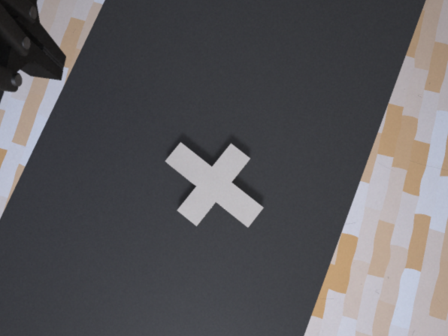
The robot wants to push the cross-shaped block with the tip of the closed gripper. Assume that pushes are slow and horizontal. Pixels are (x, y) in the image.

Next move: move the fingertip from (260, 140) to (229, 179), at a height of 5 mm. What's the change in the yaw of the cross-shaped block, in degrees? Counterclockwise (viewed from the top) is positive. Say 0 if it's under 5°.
-8
